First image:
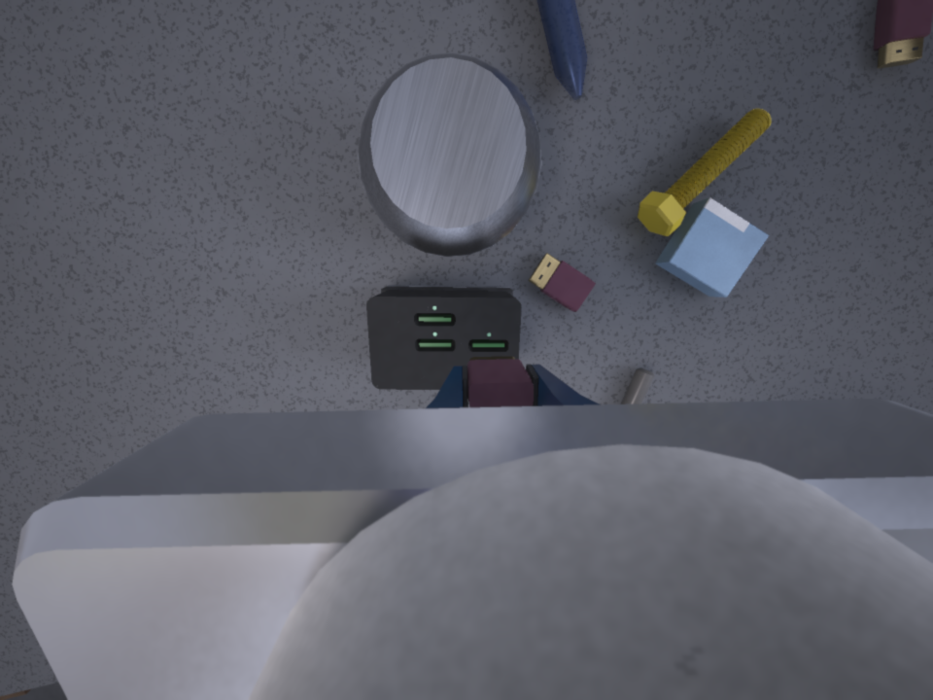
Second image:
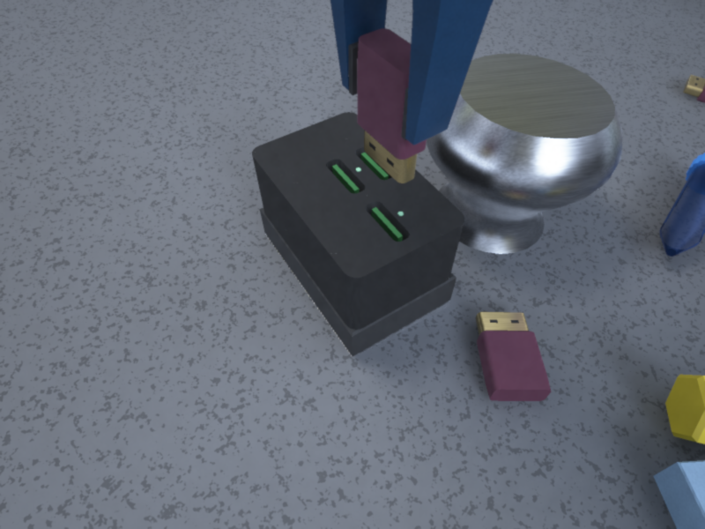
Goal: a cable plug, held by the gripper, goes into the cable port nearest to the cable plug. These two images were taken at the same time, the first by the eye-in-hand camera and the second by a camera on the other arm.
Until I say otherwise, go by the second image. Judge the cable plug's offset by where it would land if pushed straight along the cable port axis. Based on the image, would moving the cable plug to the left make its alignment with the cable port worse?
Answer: Yes

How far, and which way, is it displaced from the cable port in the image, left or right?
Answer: 0.9 mm left
